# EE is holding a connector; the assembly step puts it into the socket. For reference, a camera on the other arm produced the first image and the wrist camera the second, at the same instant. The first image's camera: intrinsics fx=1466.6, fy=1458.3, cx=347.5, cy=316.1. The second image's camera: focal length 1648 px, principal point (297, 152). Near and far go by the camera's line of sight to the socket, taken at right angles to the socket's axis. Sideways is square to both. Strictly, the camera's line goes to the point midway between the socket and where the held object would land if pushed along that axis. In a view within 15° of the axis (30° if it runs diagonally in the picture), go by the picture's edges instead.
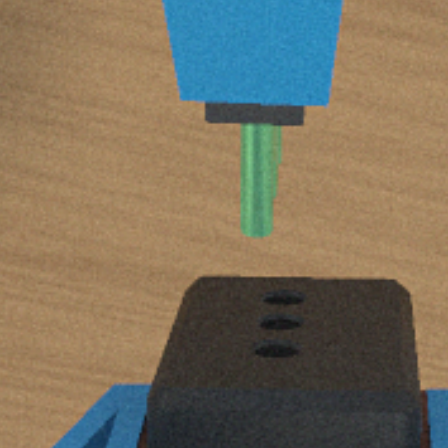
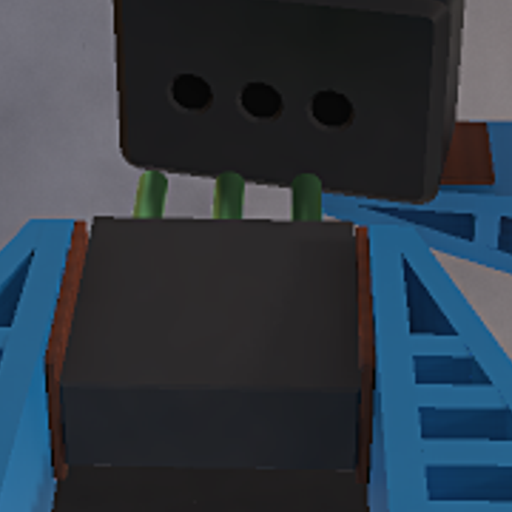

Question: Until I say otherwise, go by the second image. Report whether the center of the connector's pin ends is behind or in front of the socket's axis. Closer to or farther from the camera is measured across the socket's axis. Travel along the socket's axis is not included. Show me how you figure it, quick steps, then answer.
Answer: The second image: tip at (229, 184), socket at (259, 103)
The first image: tip at (262, 194), socket at (280, 321)
Let g be the gap along the axis, d the offset away from the second image's camera, and s the offset to the right in the second image
s ≈ 0.8 mm
In the second image it looks 9.0 mm out along the axis: 0.54 g + 0.84 d = 9.0
In the first image it looks 13.2 mm out along the axis: 0.94 g + 0.14 d - 0.31 s = 13.2
Solving: g = 14.1 mm, d = 1.7 mm
Final answer: behind
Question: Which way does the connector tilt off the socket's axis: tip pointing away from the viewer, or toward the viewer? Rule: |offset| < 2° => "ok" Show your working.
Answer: Tip at (229, 184)
30 mm back along its center line: (215, 362)
If it were straight, that would be at (148, 363)
The difference has a component of 23.8 px toward the viewer
At about 8.46 px/mm, that's 23.8 / 8.46 = 2.8 mm
Its tail end leans asin(2.8 / 30) = 5° that way, so its tip points away from the viewer
Final answer: away
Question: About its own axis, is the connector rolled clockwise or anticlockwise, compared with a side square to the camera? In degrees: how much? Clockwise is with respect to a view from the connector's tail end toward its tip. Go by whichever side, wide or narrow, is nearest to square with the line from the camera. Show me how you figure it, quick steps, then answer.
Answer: Across its tip, its midline runs from (139, 183) to (320, 186)
Square to the camera, that would run from (139, 177) to (319, 191)
So it's rolled about 4° anticlockwise
Final answer: anticlockwise, 4°
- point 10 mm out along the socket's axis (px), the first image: (280, 232)
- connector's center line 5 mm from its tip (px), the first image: (262, 150)
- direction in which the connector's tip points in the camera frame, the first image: [-0.04, 0.85, 0.52]
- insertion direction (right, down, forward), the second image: [0.21, -0.51, 0.83]
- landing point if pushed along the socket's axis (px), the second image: (260, 117)
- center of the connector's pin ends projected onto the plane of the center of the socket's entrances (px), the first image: (262, 321)
